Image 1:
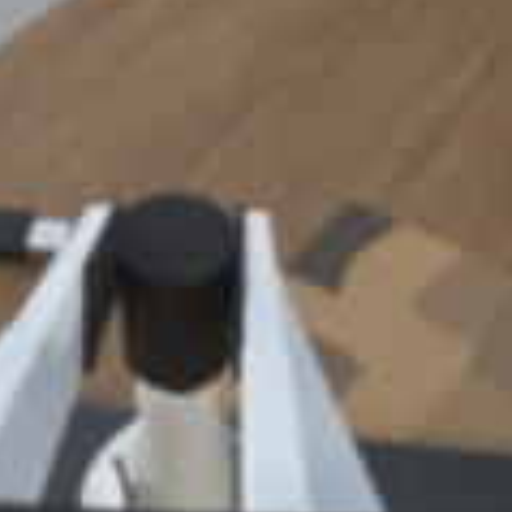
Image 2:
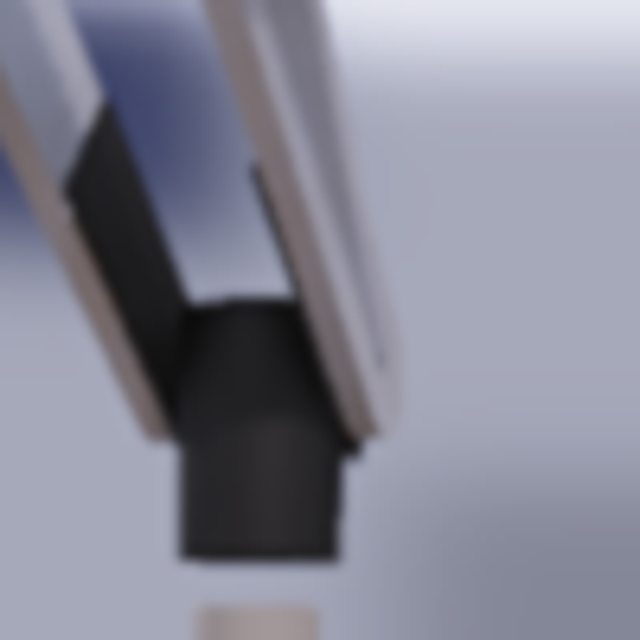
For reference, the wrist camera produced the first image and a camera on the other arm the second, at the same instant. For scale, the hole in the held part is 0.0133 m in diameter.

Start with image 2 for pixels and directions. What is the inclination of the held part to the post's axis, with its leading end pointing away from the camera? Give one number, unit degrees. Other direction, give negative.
0

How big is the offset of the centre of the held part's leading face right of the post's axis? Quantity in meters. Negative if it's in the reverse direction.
0.0001
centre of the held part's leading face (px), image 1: (177, 348)
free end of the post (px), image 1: (177, 367)
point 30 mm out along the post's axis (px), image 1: (176, 232)
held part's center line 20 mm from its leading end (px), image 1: (175, 259)
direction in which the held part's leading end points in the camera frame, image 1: [-0.04, 0.68, 0.73]
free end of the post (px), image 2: (256, 606)
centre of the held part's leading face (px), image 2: (258, 562)
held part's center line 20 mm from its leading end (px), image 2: (262, 358)
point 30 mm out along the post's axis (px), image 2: (264, 301)
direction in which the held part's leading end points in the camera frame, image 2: [-0.02, 1.00, 0.04]
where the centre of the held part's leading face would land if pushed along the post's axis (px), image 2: (257, 606)
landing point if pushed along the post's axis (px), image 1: (177, 365)
